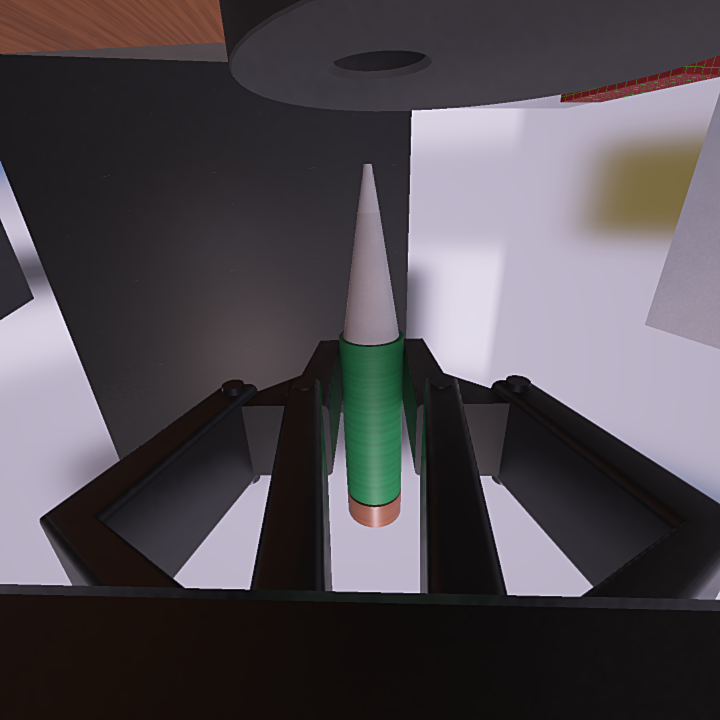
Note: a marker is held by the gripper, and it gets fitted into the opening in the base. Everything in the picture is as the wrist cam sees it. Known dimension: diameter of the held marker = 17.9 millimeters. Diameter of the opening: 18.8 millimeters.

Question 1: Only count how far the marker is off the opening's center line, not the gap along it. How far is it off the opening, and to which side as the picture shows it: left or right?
2.8 mm to the left
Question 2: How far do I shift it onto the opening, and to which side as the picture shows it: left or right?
2.8 mm to the right
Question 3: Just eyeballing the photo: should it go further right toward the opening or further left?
It should go further right.
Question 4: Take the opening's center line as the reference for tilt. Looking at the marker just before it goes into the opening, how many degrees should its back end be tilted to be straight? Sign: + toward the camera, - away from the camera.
-3°
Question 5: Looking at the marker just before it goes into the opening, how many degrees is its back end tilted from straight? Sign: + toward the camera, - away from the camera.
+3°
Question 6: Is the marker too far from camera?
Yes
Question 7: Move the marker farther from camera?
No
